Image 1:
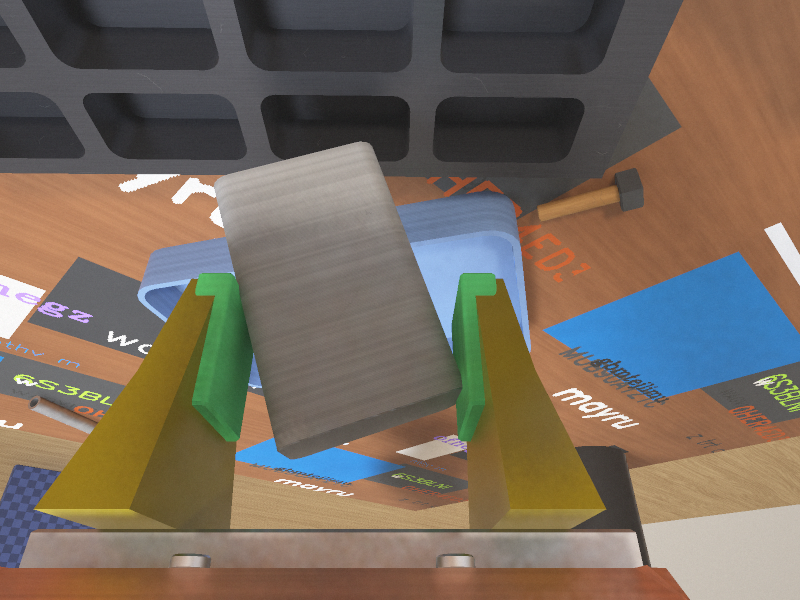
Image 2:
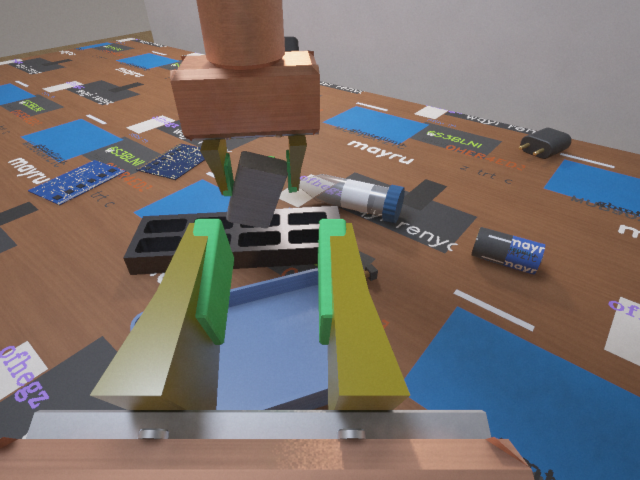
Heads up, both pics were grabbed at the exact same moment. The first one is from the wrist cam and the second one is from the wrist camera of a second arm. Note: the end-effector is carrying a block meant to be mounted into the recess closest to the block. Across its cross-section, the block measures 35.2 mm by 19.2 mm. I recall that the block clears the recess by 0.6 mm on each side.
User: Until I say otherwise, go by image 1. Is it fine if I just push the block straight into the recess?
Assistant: No. Swing the block's back end 20° to the left and 6° toward the viewer, pivoting on its tip. Shift the block 7.5 mm to the right and 0.8 mm away from the viewer. Then guide it straight in.
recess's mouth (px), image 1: (337, 130)
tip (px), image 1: (299, 184)
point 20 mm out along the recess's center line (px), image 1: (332, 187)
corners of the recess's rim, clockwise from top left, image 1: (256, 94), (410, 96), (408, 161), (273, 160)
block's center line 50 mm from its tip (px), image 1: (364, 390)
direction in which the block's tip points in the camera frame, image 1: [-0.32, -0.88, 0.35]
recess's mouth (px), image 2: (259, 238)
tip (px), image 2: (248, 217)
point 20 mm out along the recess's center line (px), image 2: (257, 219)
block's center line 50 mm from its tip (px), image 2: (262, 170)
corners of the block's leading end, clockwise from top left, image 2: (228, 204), (269, 213), (269, 229), (225, 221)
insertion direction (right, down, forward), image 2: [0.02, 0.79, 0.62]
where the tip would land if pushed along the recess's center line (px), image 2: (251, 237)
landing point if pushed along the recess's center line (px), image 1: (308, 122)
